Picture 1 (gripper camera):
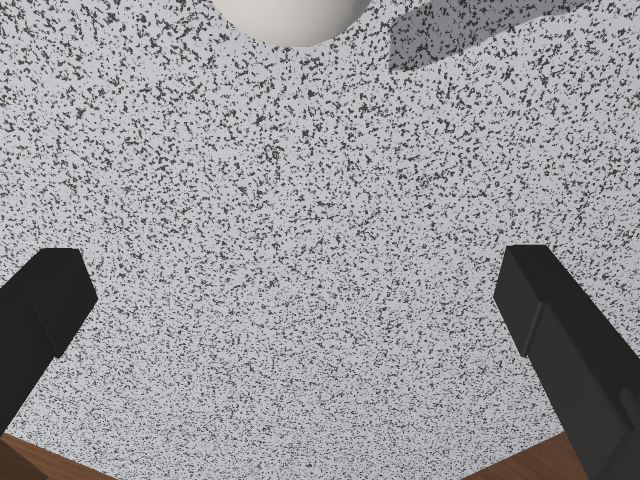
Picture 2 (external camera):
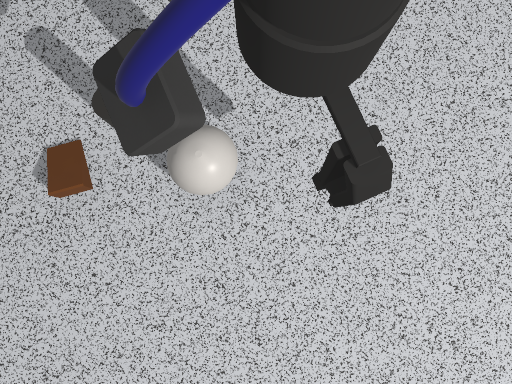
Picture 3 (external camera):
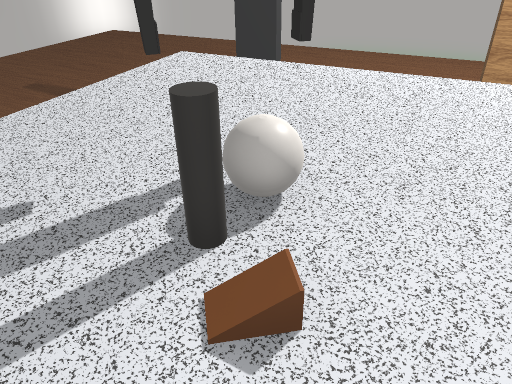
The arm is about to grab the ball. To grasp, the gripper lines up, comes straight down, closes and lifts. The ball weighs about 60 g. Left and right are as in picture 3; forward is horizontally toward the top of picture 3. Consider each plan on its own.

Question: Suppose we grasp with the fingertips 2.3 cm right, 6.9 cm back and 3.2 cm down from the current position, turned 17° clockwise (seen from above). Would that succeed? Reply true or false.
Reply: false

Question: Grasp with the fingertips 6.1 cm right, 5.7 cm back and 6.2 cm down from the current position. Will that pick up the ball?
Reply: No.

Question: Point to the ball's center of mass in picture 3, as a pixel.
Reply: (263, 156)
